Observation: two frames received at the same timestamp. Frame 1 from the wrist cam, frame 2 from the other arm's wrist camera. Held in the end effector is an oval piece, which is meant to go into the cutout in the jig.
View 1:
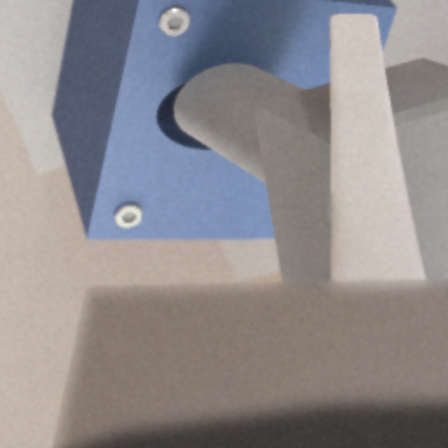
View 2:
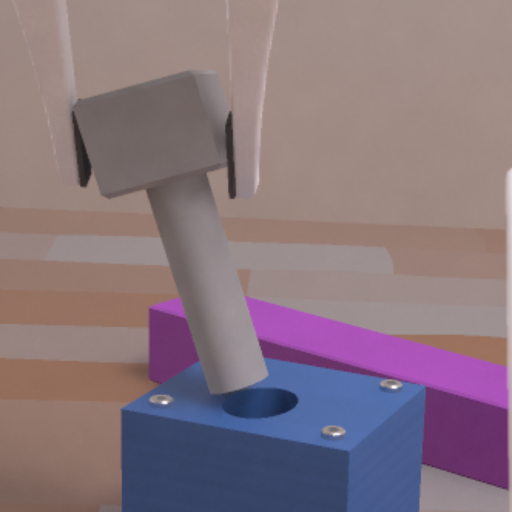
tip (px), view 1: [224, 101]
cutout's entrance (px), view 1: [214, 113]
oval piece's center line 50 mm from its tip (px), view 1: [390, 189]
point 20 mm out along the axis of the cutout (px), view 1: [251, 190]
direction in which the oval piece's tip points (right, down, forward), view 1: [-0.49, -0.22, 0.84]
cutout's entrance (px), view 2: [260, 402]
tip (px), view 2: [239, 383]
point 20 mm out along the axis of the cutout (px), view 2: [262, 303]
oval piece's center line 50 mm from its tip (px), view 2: [159, 128]
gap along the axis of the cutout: 3.3 mm
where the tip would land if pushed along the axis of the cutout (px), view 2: [239, 399]
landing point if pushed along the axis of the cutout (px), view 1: [219, 90]
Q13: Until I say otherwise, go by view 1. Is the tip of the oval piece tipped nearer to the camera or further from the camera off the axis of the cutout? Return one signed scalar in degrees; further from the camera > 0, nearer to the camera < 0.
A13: 16
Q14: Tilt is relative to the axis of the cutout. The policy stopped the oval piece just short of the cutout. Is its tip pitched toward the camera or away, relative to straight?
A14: Its tip is pitched away from the camera.
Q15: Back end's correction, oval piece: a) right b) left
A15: b
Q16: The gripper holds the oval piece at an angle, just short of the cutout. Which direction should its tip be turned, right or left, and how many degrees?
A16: Right, 14 degrees
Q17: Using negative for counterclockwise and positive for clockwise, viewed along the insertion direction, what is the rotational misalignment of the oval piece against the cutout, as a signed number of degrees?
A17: -17°
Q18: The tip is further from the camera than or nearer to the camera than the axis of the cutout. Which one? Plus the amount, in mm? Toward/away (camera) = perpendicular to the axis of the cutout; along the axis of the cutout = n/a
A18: nearer, 3.7 mm
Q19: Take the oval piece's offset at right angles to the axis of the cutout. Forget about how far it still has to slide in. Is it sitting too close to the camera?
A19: Yes
